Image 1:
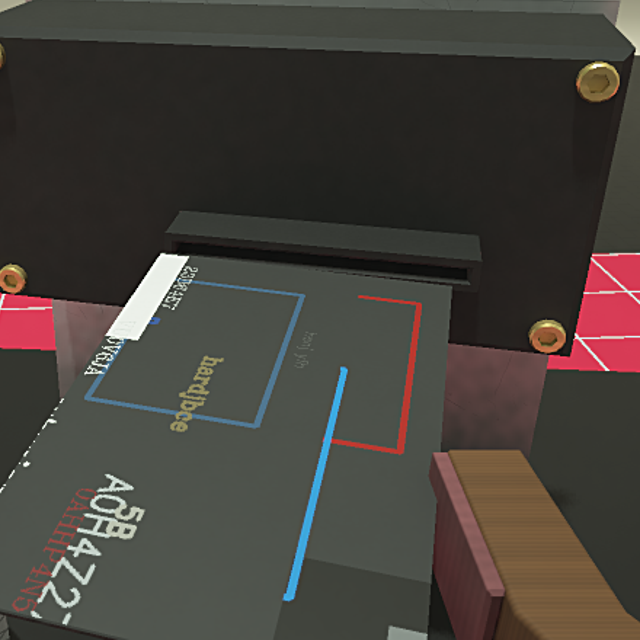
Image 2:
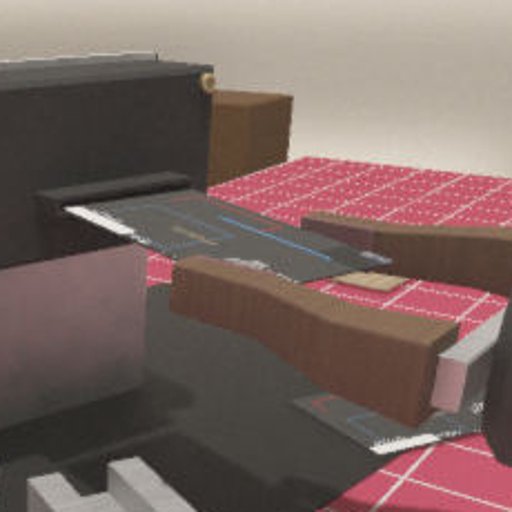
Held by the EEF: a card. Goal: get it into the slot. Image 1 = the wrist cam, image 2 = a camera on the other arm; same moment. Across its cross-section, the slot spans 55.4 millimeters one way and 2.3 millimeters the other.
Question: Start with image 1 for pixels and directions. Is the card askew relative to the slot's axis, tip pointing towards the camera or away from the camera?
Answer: towards
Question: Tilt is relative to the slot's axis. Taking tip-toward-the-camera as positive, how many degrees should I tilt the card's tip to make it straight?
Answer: -4 degrees
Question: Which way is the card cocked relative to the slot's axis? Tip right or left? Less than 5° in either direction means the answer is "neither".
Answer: neither
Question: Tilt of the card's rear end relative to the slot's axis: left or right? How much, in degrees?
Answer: 1° left
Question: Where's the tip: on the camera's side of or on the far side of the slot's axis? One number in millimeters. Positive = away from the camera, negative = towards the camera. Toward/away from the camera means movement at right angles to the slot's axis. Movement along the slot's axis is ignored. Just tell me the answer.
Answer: 0.5
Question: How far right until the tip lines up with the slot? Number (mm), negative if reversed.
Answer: 2.1
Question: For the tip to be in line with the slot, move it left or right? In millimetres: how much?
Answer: 2.1 mm right
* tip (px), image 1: [300, 270]
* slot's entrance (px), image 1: [315, 261]
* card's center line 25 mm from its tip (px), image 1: [273, 341]
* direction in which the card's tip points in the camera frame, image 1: [0.29, -0.49, 0.83]
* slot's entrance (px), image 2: [127, 196]
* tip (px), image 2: [130, 199]
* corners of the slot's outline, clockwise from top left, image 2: [61, 203], [188, 183], [187, 189], [61, 210]
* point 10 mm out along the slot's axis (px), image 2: [146, 201]
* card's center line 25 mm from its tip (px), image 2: [178, 218]
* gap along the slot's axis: 4.4 mm
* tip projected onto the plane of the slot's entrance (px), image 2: [122, 197]
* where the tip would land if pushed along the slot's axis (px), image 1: [304, 260]
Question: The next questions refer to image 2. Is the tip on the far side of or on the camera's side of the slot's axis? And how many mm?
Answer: 2.1 mm to the camera's side
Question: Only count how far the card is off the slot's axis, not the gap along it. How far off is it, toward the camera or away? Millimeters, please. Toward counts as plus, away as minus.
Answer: +2.1 mm
